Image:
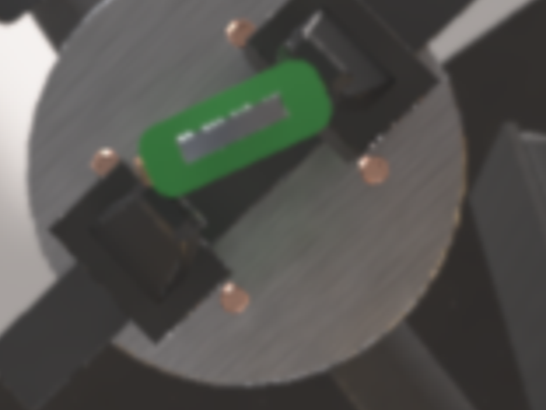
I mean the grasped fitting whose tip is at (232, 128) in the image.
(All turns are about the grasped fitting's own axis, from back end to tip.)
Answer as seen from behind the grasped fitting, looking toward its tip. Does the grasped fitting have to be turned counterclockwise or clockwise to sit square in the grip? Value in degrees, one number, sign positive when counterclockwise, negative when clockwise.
-19
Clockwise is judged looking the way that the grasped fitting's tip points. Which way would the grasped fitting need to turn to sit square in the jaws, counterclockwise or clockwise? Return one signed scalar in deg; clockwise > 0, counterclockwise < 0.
+19
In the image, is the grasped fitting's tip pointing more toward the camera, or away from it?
toward
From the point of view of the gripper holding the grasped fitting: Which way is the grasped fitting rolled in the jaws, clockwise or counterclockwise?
counterclockwise
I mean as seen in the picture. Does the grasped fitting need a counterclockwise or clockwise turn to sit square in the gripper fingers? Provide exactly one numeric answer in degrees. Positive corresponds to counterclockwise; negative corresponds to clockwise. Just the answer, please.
+19
